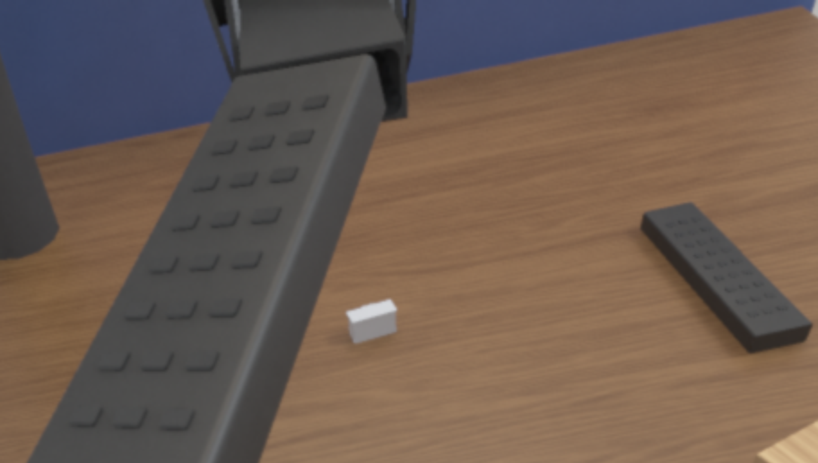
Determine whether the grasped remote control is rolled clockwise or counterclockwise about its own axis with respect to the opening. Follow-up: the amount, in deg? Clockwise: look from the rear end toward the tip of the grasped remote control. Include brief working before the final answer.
Across its tip, its midline runs from (241, 105) to (380, 83)
Matched to the opening, that would run from (238, 95) to (382, 94)
So it's rolled about 9° counterclockwise
=> 9 deg counterclockwise
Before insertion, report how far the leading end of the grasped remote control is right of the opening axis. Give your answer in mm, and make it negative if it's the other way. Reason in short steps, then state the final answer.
Tip at (308, 95), opening at (326, 94)
Gap along the axis ≈ 9.2 mm
Pushed straight in, it lands at (305, 79)
Its miss has a component of 17.6 px left
Scale that way ≈ 4.27 px/mm
Offset = 17.6 / 4.27 = 4.1 mm
=> -4.1
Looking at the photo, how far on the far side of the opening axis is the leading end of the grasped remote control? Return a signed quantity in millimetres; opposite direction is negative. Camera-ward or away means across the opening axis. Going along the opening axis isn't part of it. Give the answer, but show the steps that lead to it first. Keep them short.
Tip at (308, 95), opening at (326, 94)
Gap along the axis ≈ 9.2 mm
Pushed straight in, it lands at (305, 79)
Its miss has a component of 19.0 px closer to the camera
Scale that way ≈ 4.18 px/mm
Offset = 19.0 / 4.18 = 4.5 mm
=> -4.5
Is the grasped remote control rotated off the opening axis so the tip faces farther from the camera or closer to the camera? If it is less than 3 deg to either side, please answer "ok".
Closer
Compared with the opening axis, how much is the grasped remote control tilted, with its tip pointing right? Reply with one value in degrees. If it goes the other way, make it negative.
20
